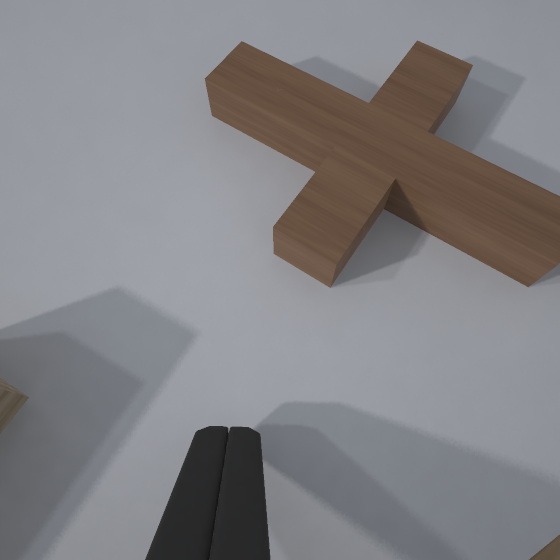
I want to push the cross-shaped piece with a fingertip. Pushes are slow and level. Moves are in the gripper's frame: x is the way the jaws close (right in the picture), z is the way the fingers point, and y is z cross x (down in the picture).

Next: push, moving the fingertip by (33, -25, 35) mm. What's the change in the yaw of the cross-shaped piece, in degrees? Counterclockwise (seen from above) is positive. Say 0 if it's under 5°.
0

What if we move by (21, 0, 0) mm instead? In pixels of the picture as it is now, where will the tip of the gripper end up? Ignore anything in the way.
(337, 440)
